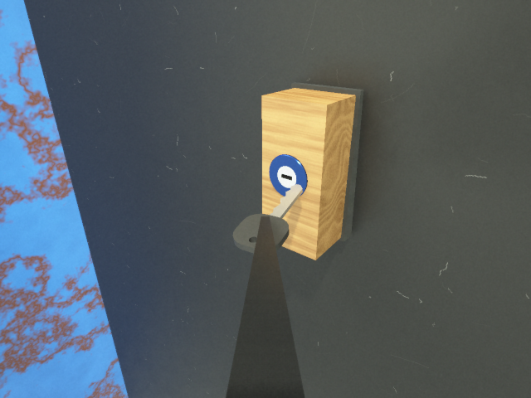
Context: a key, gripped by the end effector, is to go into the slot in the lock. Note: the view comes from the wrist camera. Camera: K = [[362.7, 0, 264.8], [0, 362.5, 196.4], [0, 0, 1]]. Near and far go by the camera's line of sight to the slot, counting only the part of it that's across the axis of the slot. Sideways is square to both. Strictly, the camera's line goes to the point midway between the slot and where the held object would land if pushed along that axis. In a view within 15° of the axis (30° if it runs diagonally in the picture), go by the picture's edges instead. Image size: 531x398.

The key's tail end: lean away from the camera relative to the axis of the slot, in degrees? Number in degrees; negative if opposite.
-1
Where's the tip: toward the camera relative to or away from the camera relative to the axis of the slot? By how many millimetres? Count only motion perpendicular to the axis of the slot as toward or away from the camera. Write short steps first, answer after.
Tip at (298, 186), slot at (286, 177)
Gap along the axis ≈ 6.9 mm
Pushed straight in, it lands at (305, 182)
Its miss has a component of 13.7 px toward the camera
Scale that way ≈ 1.37 px/mm
Offset = 13.7 / 1.37 = 10.0 mm
Final answer: 10.0 mm toward
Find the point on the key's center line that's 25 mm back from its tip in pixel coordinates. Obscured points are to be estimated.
(278, 211)
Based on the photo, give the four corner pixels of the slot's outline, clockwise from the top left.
(281, 173), (292, 176), (292, 180), (281, 177)
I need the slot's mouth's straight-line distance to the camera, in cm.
21.1 cm
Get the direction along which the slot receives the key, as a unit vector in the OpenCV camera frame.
[0.61, -0.34, 0.71]
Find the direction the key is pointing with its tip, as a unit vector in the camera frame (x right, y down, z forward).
[0.47, -0.53, 0.70]
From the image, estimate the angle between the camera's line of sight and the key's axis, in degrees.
41
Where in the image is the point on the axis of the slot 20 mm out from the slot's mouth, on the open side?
(265, 188)
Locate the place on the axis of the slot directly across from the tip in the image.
(279, 180)
